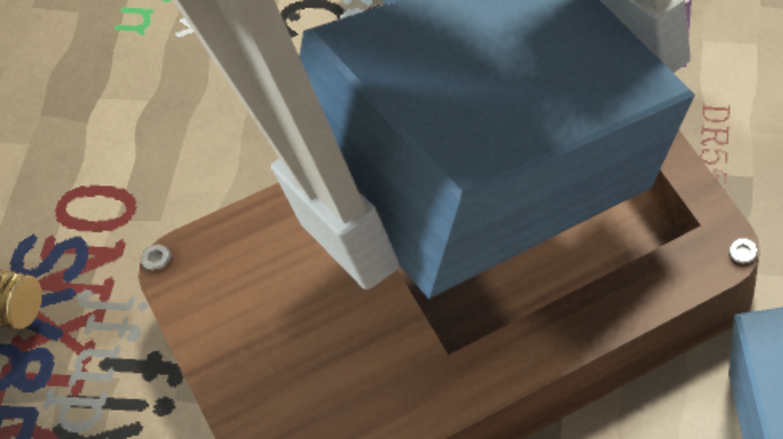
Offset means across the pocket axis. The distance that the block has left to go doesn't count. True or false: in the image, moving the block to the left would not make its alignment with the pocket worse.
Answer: False
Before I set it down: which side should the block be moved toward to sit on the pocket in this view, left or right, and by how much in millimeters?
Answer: Right, 8.5 millimeters
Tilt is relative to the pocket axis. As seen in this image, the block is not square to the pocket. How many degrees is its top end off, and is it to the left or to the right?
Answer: 20 degrees, to the right
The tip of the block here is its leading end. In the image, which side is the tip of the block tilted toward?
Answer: Left
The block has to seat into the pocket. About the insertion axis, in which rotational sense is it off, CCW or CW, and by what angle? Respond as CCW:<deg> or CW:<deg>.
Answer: CCW:11
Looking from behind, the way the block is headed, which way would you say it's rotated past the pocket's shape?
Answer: Counterclockwise.
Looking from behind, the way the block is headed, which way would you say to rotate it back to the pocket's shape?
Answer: Clockwise.
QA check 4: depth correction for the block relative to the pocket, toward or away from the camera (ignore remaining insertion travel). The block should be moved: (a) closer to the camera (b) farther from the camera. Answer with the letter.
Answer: b
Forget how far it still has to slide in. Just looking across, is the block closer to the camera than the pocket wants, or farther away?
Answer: closer
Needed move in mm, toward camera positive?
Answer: -3.3 mm
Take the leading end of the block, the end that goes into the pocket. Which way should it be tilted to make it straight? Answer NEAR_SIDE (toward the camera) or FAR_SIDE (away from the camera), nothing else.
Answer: FAR_SIDE
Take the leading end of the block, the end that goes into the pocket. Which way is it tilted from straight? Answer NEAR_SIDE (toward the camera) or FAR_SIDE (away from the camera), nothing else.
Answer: NEAR_SIDE
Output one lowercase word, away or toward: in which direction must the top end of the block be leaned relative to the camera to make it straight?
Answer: toward
